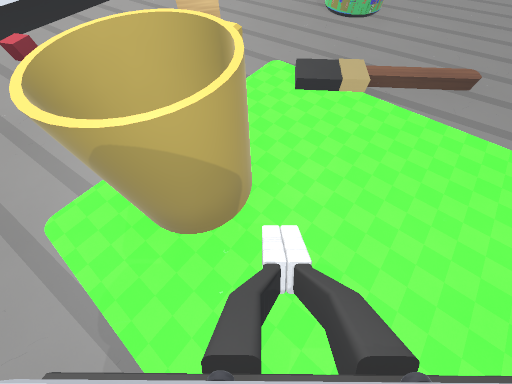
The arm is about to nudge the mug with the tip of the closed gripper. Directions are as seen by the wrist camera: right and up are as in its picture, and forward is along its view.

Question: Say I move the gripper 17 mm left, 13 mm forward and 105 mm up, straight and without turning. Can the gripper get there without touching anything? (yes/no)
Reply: no

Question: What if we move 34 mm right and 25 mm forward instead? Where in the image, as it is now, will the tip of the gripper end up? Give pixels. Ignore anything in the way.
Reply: (329, 229)
